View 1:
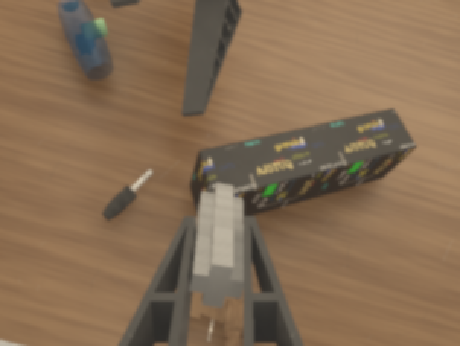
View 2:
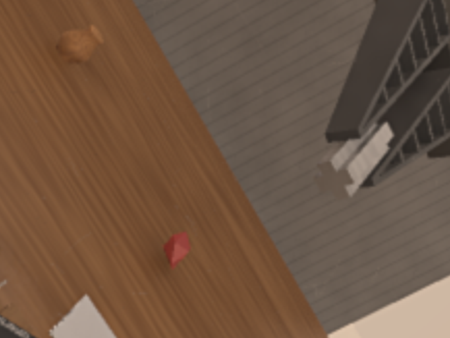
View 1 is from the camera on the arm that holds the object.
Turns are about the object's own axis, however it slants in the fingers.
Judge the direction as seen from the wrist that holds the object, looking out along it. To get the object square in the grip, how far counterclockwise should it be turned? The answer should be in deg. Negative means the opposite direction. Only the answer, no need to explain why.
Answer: 13
